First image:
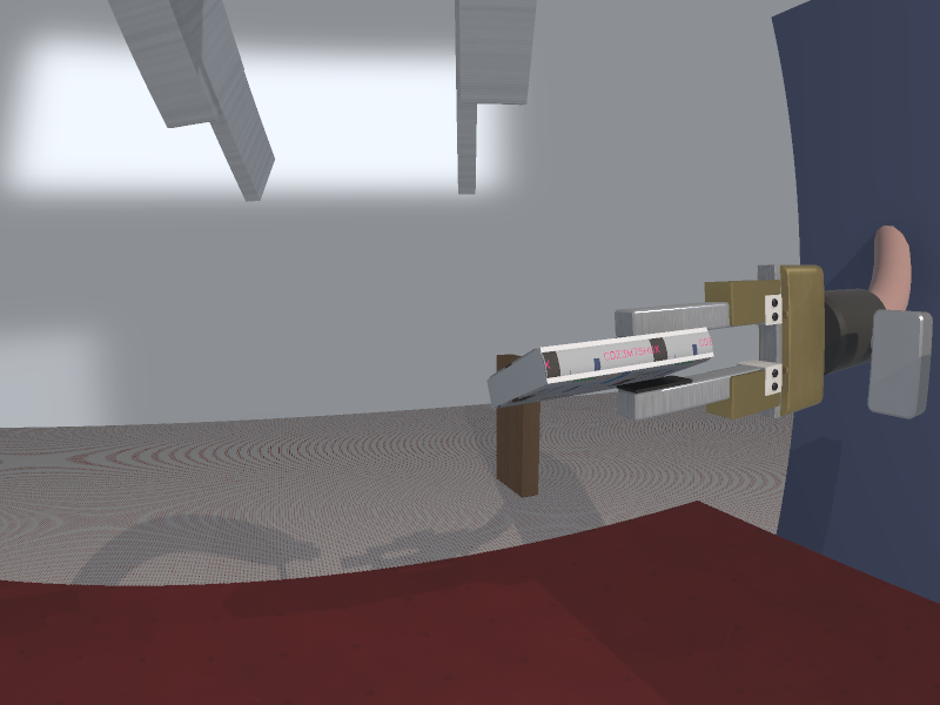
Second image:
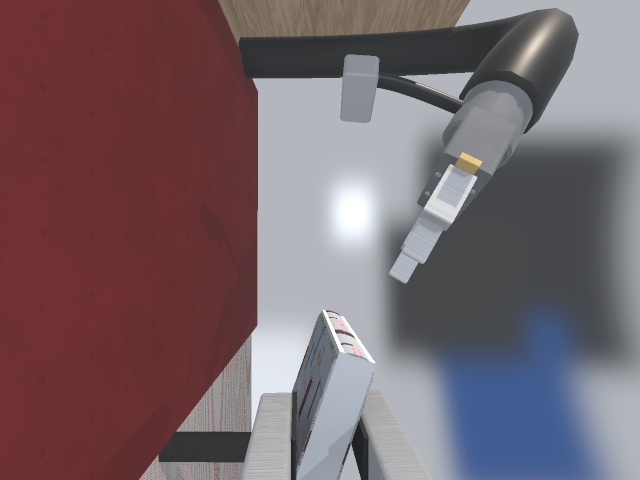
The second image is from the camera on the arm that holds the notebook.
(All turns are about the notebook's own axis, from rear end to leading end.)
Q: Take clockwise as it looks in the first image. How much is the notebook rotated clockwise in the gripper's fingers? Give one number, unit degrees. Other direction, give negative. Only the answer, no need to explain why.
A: -19
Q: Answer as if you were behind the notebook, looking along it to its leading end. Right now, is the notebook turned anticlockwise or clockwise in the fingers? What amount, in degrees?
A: clockwise, 19°
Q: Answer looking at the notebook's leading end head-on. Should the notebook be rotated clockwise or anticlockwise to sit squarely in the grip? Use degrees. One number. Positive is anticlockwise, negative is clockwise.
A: -19
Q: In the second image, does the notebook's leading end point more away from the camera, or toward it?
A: away
